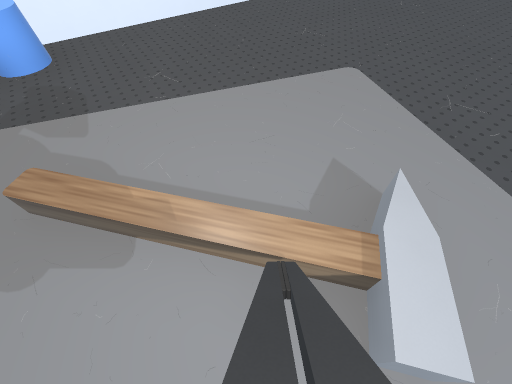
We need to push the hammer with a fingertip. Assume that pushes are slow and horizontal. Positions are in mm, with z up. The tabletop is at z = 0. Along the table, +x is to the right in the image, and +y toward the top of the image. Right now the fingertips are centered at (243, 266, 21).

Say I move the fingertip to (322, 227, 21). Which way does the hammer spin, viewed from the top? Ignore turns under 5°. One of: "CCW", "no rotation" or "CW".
CCW

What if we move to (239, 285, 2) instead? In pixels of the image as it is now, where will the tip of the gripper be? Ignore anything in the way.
(270, 245)

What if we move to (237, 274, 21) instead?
(267, 249)
